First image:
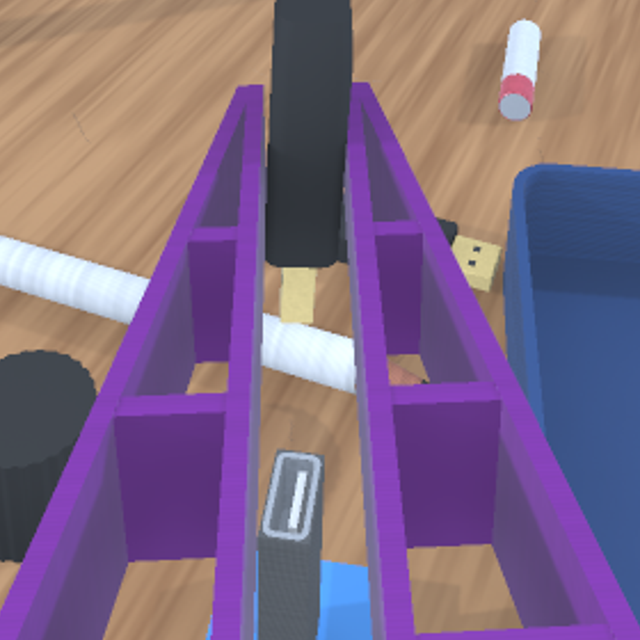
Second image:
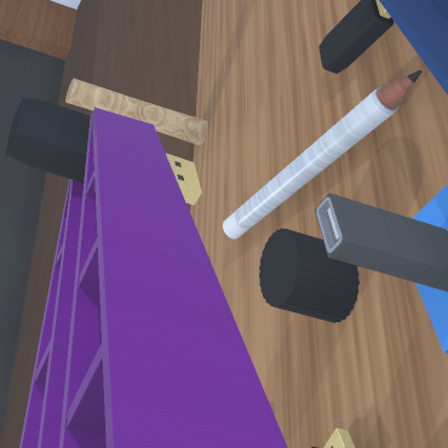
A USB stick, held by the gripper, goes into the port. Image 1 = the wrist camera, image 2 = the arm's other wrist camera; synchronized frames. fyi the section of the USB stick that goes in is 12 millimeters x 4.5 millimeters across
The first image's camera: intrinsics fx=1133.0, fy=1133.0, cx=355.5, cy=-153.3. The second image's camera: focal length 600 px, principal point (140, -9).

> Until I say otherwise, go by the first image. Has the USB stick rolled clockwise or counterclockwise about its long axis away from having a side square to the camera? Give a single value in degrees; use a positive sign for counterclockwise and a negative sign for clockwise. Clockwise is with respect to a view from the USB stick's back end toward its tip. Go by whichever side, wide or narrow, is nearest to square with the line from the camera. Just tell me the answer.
+3
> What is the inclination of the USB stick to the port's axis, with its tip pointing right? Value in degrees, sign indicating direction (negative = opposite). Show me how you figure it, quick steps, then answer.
Tip at (296, 292)
30 mm back along its center line: (307, 119)
If it were straight, that would be at (299, 117)
The difference has a component of 7.6 px right
At about 7.55 px/mm, that's 7.6 / 7.55 = 1.0 mm
Its back end leans asin(1.0 / 30) = 2° that way, so its tip points left
=> -2
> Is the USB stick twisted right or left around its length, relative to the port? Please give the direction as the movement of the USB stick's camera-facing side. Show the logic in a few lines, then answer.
Across its tip, its midline runs from (280, 291) to (311, 292)
Matched to the port, that would run from (280, 289) to (311, 294)
So it's rolled about 10° right
=> right
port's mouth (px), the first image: (292, 494)
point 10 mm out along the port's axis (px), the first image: (293, 448)
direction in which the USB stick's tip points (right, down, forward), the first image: [-0.07, 0.92, 0.40]
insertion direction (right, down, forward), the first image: [-0.03, 0.92, 0.39]
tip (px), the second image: (194, 183)
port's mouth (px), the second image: (328, 224)
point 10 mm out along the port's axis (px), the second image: (297, 214)
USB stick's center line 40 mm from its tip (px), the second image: (52, 137)
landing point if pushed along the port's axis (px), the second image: (328, 223)
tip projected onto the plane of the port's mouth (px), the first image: (292, 494)
